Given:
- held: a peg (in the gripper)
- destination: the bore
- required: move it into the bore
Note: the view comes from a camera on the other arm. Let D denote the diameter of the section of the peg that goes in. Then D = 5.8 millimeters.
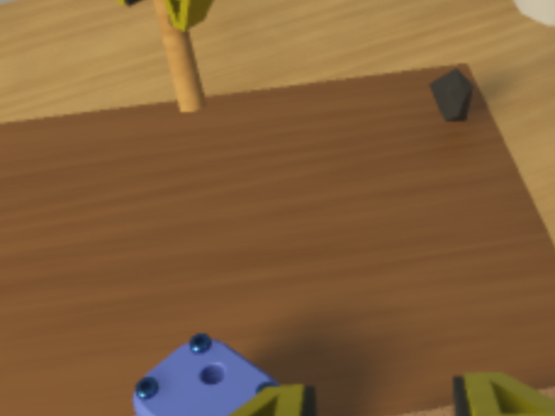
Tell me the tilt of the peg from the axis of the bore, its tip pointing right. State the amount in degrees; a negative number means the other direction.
3
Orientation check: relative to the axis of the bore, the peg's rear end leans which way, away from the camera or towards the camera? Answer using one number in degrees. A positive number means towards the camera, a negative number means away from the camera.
-20
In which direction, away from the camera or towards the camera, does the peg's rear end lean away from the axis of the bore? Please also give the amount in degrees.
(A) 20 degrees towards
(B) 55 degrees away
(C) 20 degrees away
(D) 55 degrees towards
C
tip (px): [193, 107]
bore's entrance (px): [212, 373]
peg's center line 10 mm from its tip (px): [182, 64]
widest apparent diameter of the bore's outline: 26 px
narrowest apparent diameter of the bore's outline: 20 px
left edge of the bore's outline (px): [200, 376]
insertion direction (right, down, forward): [0.07, 0.87, 0.49]
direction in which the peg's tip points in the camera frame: [0.20, 0.96, 0.19]
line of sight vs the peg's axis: 76 degrees
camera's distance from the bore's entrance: 26.1 cm
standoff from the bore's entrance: 82.8 mm
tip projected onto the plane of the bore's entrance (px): [240, 367]
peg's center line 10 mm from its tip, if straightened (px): [186, 69]
